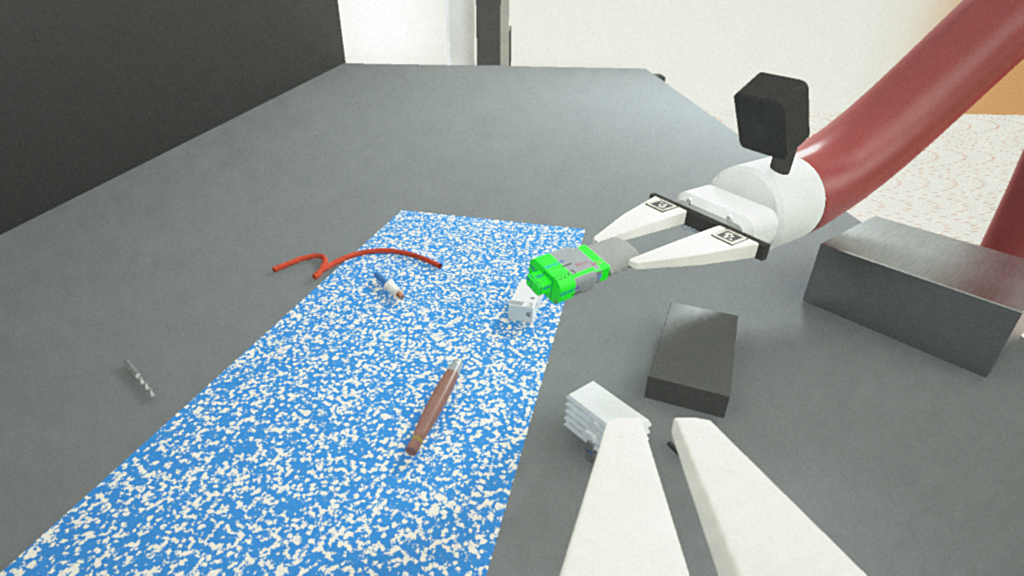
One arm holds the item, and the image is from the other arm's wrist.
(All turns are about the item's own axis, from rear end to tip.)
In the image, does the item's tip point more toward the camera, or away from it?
Toward

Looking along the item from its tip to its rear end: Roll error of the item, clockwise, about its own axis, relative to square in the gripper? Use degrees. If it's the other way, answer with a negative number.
10
